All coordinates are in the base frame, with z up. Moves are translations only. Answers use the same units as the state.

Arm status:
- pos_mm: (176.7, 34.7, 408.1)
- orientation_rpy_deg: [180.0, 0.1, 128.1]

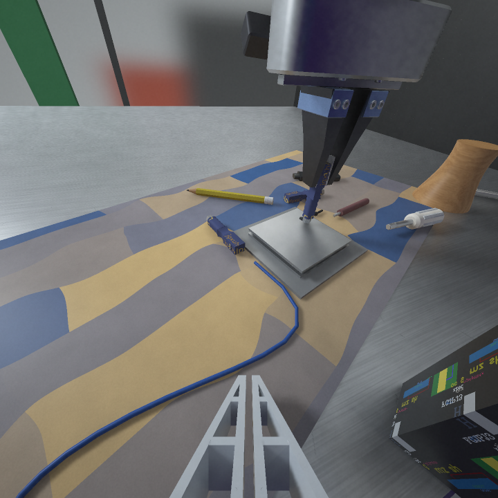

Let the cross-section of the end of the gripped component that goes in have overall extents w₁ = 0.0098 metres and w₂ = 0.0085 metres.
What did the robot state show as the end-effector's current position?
(176.7, 34.7, 408.1)
